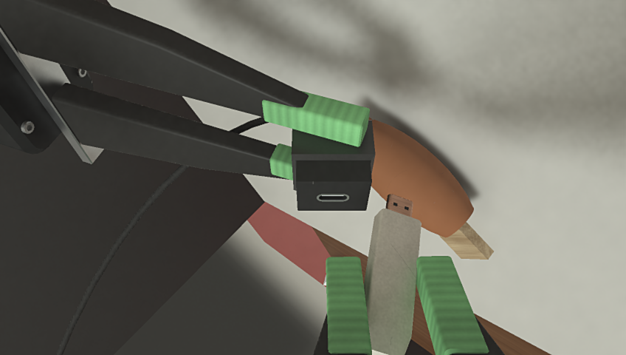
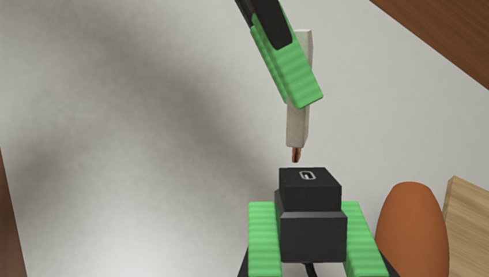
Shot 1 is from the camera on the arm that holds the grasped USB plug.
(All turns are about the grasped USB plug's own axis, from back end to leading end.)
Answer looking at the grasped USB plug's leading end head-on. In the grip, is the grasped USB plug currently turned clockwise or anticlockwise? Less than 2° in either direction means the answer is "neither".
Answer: anticlockwise
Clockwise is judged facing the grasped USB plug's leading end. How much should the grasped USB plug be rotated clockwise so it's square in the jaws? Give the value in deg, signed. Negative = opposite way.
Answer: +18
